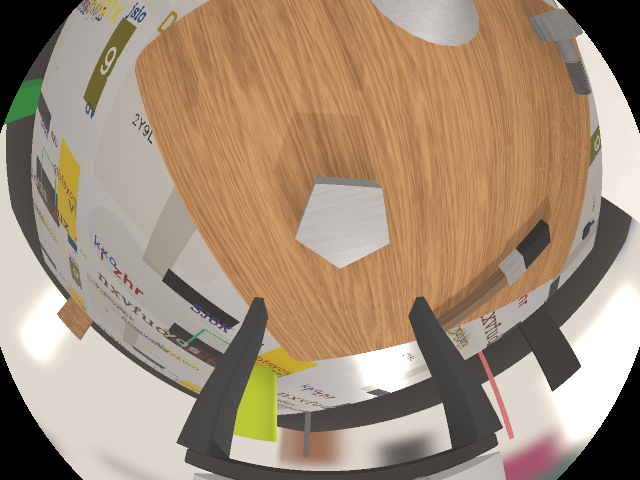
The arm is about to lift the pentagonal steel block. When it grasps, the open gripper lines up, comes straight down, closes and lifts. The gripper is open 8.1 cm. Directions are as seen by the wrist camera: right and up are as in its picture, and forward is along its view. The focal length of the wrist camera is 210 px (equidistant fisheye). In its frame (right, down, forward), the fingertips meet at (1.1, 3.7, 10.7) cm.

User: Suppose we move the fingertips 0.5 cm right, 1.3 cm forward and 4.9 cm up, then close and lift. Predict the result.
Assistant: It's held firmly, and lifts cleanly.
